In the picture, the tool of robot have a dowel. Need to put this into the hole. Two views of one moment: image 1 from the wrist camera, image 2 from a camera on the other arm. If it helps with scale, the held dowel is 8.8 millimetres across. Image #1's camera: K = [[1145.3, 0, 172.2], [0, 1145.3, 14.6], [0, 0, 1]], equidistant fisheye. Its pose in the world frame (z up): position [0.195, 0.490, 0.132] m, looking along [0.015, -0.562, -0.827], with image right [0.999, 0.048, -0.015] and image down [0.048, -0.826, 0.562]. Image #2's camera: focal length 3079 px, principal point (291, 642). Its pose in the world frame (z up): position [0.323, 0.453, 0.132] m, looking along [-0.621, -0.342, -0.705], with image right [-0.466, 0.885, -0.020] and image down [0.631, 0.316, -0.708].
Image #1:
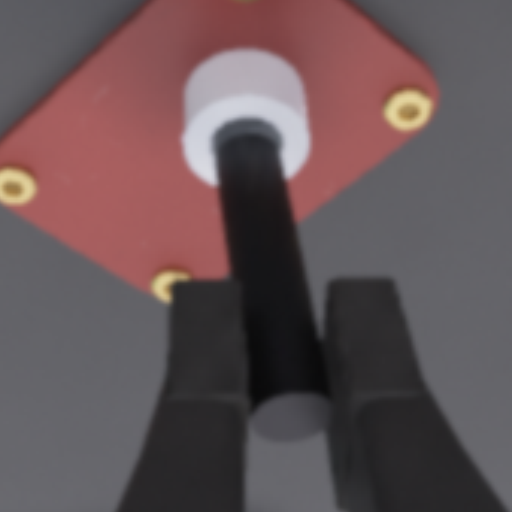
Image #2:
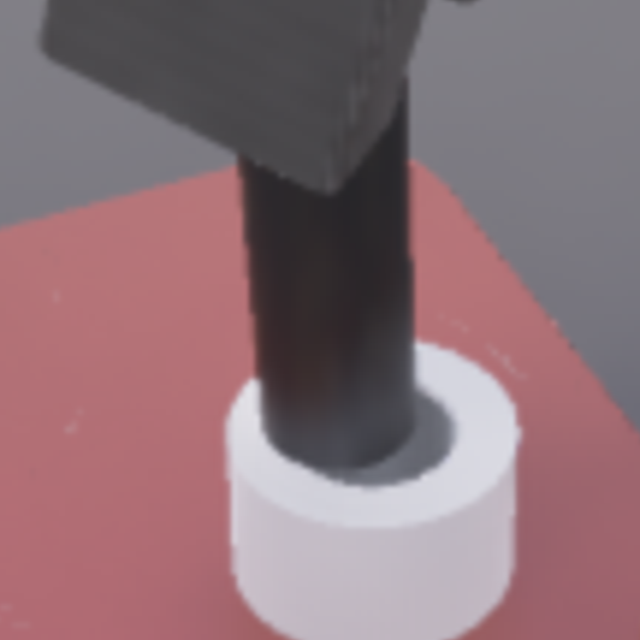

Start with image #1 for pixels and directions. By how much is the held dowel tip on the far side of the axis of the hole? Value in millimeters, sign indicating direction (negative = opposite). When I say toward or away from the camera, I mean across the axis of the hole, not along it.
2.0
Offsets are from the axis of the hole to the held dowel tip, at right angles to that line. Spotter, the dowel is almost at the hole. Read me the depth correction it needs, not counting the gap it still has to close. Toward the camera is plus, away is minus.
+2.0 mm
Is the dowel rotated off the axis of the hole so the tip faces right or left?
left
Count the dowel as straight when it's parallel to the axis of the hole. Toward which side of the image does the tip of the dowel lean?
Left
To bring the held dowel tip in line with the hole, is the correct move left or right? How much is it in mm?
0.0 mm
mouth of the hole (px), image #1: (246, 145)
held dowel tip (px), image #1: (247, 159)
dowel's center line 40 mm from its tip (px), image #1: (291, 411)
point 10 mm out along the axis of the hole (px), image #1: (249, 198)
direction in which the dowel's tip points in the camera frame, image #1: [-0.07, -0.56, 0.83]
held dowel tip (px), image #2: (338, 415)
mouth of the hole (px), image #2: (372, 429)
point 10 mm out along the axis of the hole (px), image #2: (372, 286)
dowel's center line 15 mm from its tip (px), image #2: (326, 209)
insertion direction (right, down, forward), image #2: [0.02, 0.71, 0.71]
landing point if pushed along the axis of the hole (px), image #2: (339, 422)
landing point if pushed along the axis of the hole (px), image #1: (247, 156)
